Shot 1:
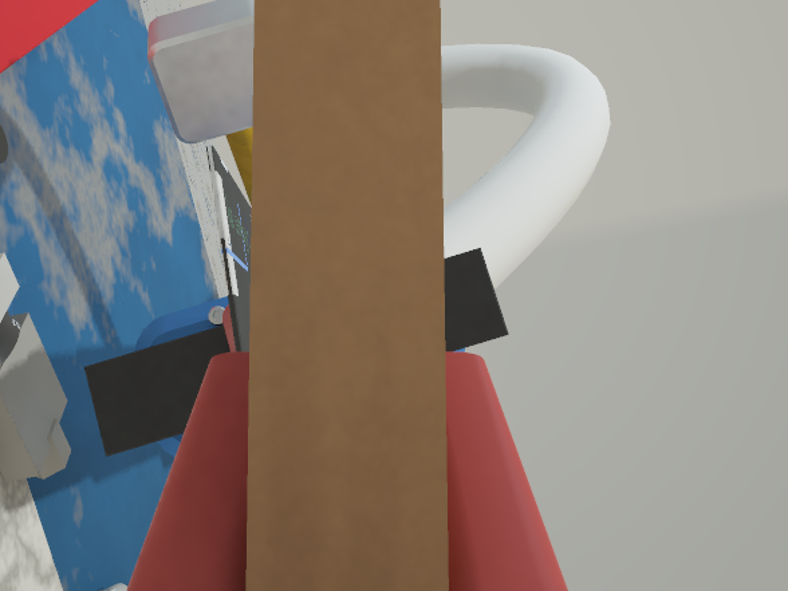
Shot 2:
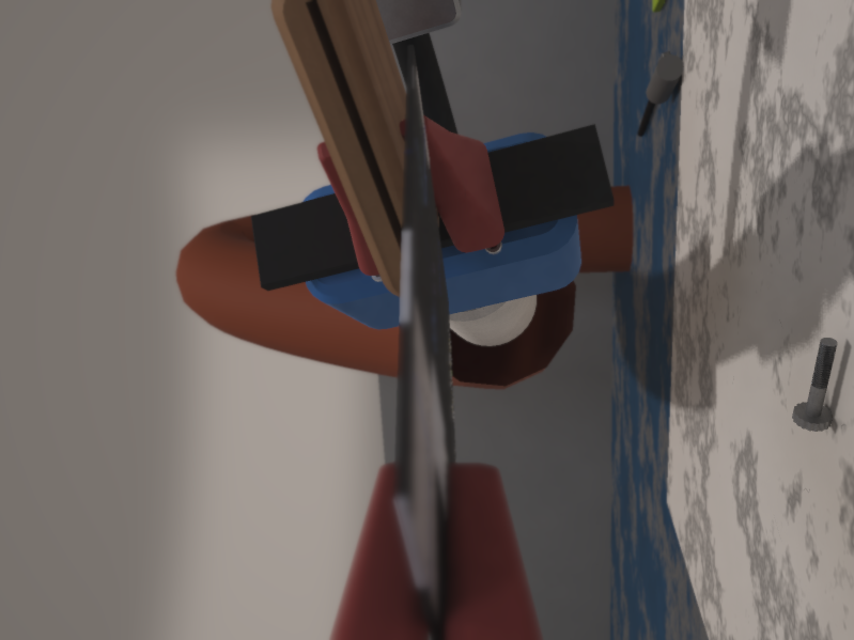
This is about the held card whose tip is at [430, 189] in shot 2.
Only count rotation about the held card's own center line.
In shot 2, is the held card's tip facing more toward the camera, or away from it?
away
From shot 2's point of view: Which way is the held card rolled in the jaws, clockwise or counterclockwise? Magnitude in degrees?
7° counterclockwise
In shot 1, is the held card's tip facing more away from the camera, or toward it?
toward
